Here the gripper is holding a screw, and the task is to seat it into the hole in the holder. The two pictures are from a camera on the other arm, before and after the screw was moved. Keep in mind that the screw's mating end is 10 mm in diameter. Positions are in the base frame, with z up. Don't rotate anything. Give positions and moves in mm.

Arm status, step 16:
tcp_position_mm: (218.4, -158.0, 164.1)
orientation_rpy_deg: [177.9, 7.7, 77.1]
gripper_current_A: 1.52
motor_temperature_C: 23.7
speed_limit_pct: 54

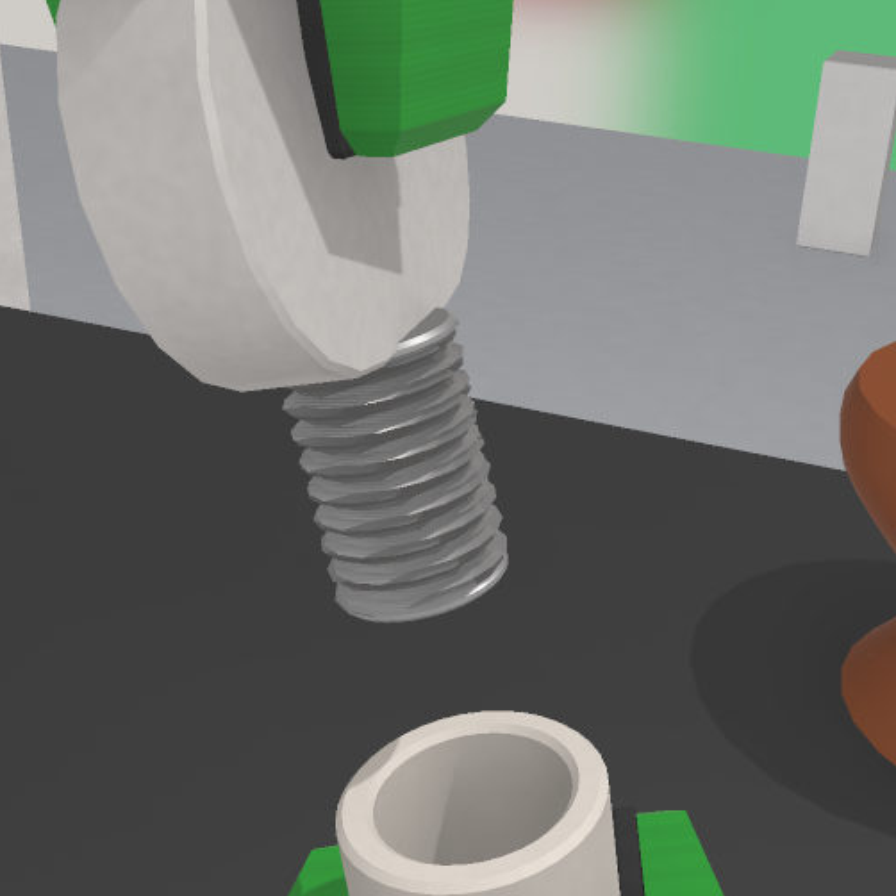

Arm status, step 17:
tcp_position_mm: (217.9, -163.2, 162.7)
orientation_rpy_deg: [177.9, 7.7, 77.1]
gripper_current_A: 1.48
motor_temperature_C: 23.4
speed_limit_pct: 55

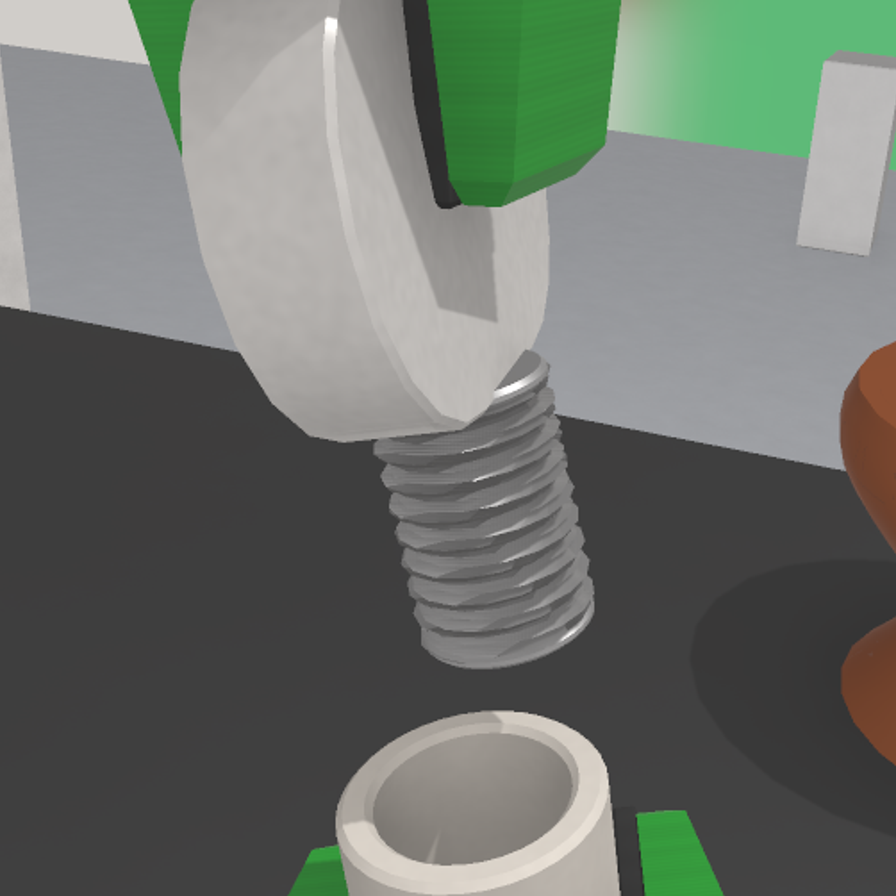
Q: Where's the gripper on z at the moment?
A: 162.7 mm

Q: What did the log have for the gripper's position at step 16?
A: (218.4, -158.0, 164.1)

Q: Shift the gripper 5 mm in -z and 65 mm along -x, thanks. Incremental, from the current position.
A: (-65.0, 0.0, -5.0)
